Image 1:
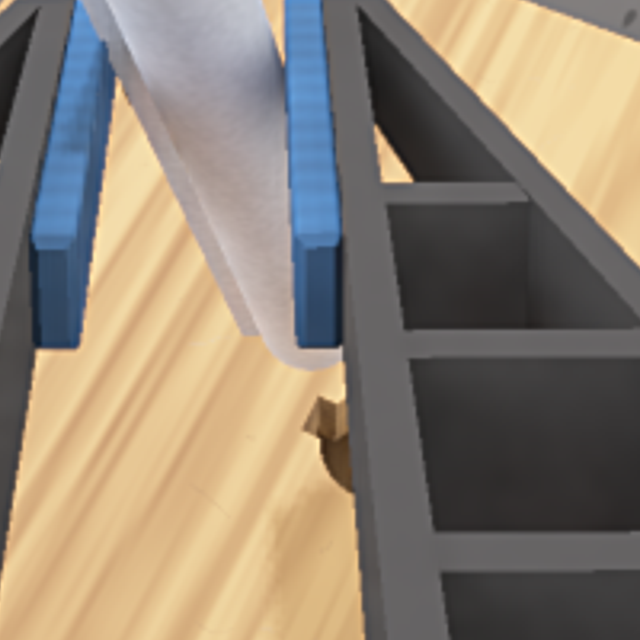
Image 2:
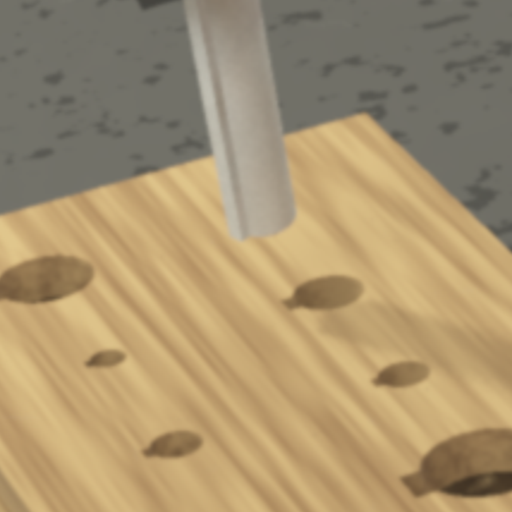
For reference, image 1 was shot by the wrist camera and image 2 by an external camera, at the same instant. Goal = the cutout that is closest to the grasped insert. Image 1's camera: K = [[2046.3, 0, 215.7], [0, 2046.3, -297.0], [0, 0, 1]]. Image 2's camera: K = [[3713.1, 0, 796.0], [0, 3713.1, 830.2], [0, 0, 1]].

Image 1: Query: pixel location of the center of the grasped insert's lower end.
[313, 318]
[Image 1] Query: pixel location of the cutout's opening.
[379, 444]
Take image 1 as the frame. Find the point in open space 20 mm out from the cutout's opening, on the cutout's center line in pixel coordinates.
[387, 313]
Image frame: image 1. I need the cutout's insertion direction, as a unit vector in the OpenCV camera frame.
[0.02, 0.74, 0.68]
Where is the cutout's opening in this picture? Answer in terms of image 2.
[328, 292]
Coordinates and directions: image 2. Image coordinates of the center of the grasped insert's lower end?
[264, 217]
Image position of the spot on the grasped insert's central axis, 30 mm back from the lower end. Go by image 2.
[229, 30]
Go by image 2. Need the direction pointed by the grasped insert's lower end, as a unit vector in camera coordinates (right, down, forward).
[0.04, 0.65, 0.76]
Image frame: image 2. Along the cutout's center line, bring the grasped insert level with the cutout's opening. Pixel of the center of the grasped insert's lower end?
[279, 303]
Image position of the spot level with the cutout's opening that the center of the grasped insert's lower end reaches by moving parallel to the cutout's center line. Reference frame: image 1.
[311, 399]
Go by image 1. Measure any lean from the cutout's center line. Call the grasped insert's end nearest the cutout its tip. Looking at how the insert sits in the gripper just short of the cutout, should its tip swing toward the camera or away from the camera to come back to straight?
Its tip should swing 10° toward the camera.
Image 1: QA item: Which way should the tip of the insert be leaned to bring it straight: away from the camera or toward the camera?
The tip should be leaned 10° toward the camera.
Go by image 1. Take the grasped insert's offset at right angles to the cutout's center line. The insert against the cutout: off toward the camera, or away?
away
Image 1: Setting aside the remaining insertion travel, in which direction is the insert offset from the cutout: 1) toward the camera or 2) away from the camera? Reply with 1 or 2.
2
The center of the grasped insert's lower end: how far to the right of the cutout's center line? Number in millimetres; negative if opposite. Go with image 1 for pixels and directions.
-5.7
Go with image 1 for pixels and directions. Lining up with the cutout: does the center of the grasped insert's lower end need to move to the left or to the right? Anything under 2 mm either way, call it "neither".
right
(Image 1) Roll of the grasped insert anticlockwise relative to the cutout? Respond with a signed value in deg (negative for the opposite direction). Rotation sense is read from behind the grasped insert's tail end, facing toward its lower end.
+27
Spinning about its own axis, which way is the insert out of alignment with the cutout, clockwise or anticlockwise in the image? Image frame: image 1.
It's out anticlockwise.
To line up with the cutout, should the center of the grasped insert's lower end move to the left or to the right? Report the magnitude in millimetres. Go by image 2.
right, 6.6 mm
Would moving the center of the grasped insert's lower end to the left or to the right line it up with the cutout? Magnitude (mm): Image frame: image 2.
right, 6.6 mm
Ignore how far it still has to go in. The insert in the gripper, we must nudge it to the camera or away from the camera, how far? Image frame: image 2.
Away from the camera, 0.9 mm.
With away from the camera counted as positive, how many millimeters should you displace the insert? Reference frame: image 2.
0.9 mm
